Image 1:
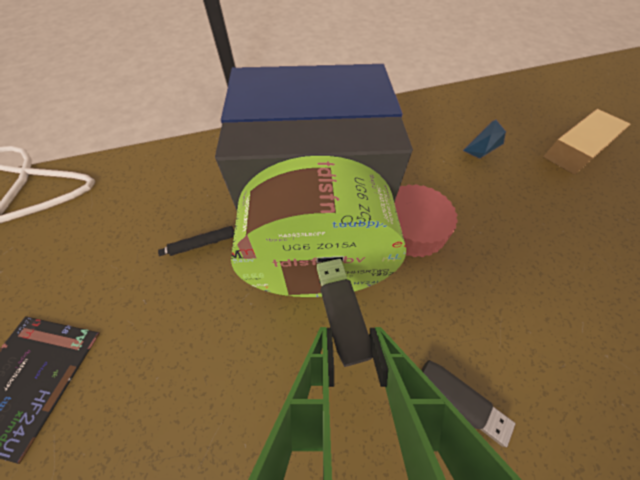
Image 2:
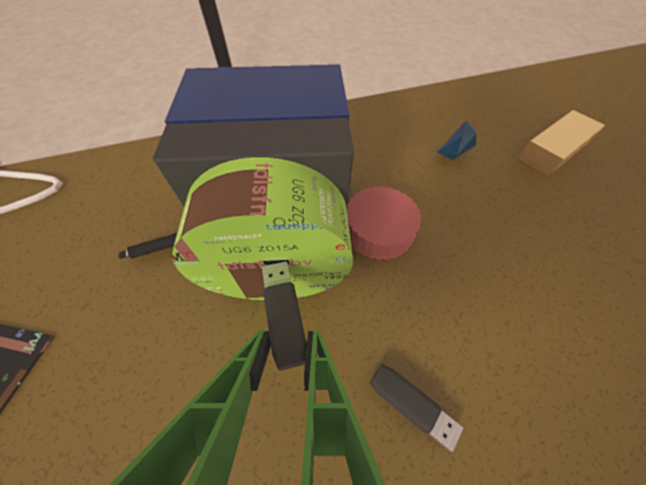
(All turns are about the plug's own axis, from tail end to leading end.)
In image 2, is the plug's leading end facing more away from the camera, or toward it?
Away
